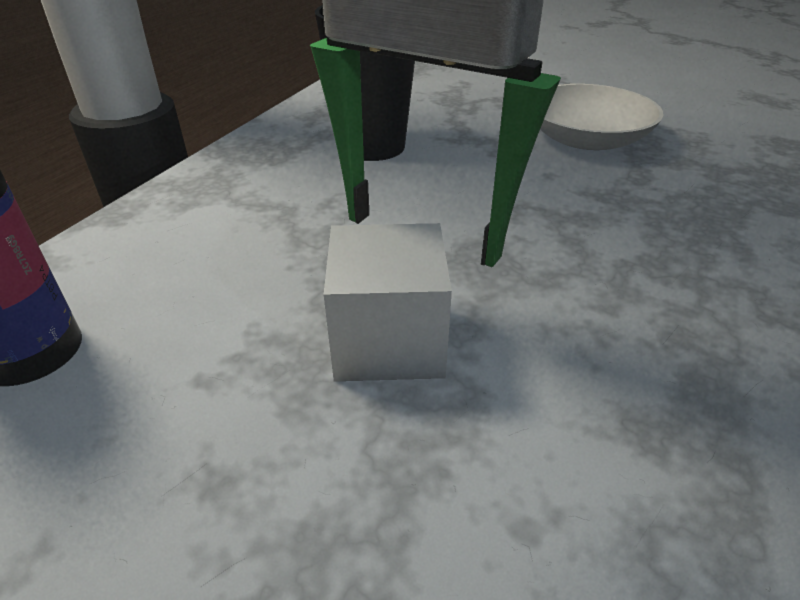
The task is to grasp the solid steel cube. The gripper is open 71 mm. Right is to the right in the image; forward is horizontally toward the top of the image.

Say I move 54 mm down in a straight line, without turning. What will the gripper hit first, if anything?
The table
